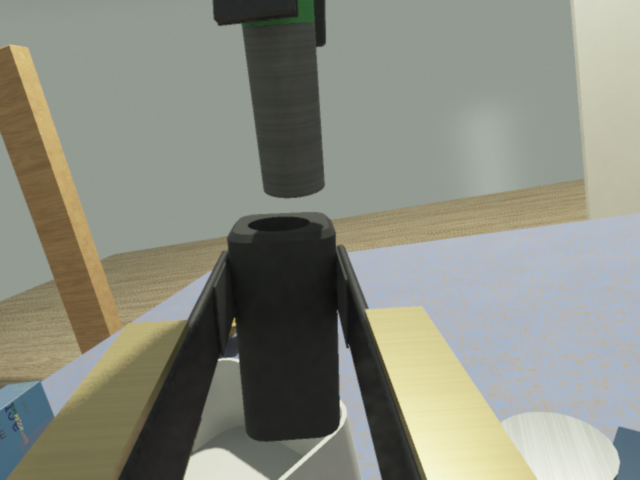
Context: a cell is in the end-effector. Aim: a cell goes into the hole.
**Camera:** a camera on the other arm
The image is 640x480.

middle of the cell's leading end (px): (294, 187)
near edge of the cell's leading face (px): (295, 198)

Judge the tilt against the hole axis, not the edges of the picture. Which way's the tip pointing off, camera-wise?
Away from the camera.

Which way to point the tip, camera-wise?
Toward the camera.
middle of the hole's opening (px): (279, 223)
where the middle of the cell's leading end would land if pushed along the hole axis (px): (296, 222)

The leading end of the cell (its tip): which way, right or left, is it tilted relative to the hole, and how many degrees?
Right, 3°

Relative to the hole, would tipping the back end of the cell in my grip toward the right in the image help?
Yes
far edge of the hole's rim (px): (279, 216)
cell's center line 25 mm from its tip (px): (287, 112)
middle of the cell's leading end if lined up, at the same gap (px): (276, 188)
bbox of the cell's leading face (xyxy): [263, 177, 324, 199]

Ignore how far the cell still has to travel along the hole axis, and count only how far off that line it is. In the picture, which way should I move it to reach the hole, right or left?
left
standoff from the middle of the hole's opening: 12 mm
